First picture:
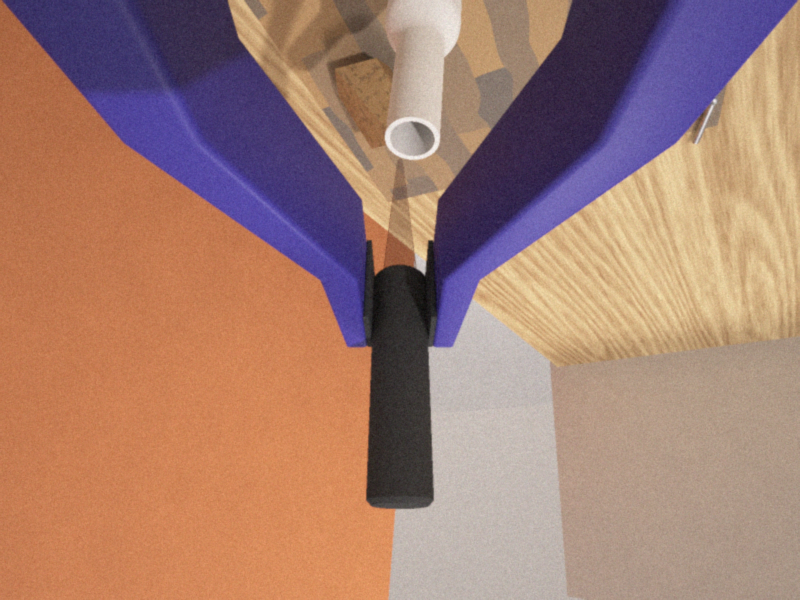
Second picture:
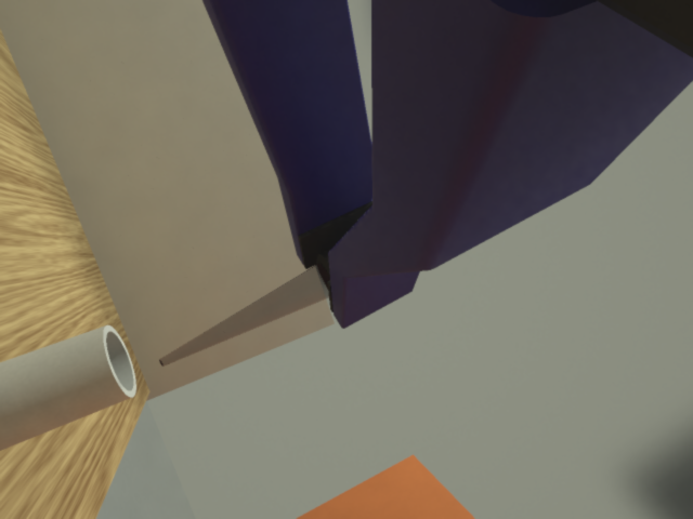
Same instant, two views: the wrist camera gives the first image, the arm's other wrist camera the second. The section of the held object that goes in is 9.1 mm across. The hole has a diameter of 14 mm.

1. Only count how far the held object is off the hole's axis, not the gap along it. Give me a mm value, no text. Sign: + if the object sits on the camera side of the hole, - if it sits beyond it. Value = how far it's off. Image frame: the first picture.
-2.0

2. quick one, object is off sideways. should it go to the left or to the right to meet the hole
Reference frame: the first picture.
to the right

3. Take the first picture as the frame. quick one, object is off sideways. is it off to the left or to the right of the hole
to the left

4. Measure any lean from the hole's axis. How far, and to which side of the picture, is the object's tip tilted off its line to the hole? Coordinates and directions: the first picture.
4° to the left

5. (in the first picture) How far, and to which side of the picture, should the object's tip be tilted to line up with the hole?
4° to the right

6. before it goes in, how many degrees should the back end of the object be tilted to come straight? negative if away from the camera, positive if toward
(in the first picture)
-5°

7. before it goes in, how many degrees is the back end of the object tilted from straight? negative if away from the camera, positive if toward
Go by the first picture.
+5°

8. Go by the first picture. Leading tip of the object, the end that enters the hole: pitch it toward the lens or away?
Toward the lens
